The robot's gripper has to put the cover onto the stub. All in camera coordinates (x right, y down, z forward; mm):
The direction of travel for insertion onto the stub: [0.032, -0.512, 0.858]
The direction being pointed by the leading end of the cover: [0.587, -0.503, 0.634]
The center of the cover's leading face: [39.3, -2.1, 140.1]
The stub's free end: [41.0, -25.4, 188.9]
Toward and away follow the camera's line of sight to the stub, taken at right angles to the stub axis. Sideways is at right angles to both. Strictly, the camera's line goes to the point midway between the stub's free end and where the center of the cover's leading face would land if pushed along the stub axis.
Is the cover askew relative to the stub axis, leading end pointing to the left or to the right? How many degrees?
33 degrees right

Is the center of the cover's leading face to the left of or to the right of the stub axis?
Right

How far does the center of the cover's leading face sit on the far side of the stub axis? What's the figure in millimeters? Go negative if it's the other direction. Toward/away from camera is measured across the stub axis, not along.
-4
